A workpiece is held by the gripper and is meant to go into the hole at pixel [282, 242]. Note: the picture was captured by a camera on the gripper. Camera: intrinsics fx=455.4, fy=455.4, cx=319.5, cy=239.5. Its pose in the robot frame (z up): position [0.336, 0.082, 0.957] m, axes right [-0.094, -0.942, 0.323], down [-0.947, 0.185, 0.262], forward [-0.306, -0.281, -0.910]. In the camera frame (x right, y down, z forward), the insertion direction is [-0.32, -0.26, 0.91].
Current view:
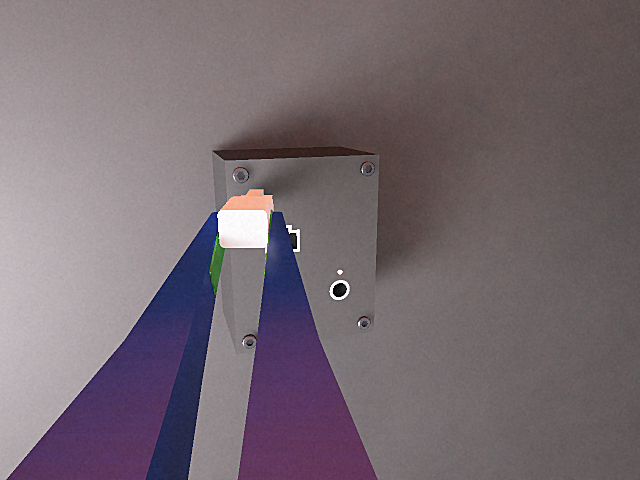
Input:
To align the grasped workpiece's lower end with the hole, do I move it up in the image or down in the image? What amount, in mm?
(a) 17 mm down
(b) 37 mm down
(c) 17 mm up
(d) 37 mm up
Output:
a

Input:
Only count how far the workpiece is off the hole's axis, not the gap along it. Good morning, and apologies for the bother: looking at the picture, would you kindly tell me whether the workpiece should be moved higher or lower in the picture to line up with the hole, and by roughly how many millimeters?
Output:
Lower, by 17 mm

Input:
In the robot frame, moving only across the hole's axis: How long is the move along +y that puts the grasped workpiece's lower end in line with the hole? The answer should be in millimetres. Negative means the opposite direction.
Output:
-9

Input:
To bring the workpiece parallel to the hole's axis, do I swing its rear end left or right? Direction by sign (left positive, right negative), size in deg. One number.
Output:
-18.3

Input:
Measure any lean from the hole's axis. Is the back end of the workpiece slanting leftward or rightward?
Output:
It slants leftward.

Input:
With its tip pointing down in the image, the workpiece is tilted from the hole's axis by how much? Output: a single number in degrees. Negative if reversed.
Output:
-0.9

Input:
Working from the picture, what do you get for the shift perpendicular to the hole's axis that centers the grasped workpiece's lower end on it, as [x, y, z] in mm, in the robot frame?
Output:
[-18.4, -8.9, 0.0]

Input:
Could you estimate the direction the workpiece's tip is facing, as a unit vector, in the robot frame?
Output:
[-0.02, -0.31, -0.95]
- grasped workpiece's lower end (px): (257, 203)
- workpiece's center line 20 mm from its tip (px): (250, 216)
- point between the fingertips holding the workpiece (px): (249, 220)
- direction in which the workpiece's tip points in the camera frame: [-0.01, -0.29, 0.96]
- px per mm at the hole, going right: 2.4
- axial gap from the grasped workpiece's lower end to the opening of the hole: 6 mm
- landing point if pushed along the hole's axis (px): (254, 201)
